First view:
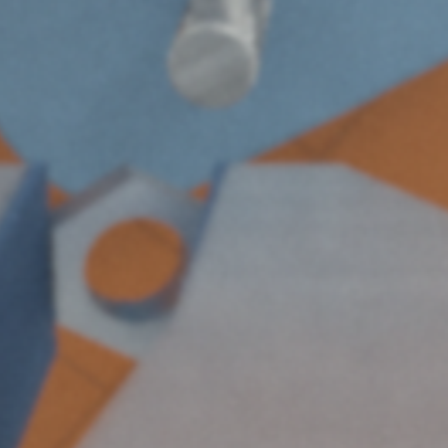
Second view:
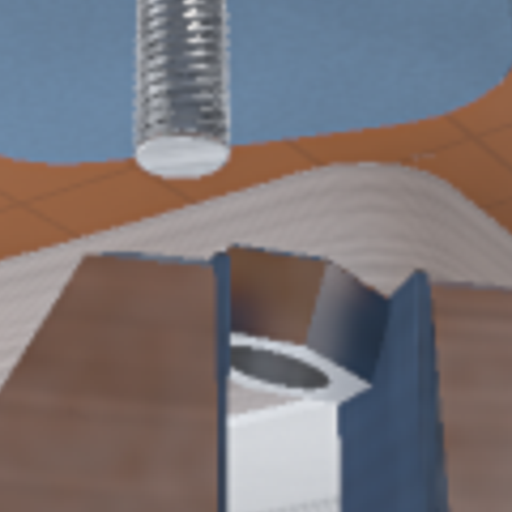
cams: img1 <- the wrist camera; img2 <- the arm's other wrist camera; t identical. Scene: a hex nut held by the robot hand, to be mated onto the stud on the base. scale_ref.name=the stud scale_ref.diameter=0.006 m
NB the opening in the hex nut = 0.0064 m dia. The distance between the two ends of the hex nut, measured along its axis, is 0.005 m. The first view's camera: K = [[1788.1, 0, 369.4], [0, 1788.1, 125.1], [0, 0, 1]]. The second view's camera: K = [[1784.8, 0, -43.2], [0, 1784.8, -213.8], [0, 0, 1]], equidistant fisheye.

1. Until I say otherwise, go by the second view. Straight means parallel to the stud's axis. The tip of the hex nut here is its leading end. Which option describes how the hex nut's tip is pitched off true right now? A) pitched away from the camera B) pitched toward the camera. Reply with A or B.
B
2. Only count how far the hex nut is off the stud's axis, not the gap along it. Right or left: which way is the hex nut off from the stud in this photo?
It's off to the right.
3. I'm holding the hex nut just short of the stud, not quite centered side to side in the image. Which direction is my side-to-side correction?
Leftward.
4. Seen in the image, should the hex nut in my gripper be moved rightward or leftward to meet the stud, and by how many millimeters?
Leftward, 6.6 mm
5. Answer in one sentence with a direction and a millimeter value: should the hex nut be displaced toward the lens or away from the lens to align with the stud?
It should be displaced 6.5 mm away from the lens.
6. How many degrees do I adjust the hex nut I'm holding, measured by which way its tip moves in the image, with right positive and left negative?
-17°
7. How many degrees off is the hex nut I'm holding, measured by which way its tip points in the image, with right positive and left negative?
17°
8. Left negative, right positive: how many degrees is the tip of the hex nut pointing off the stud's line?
17°
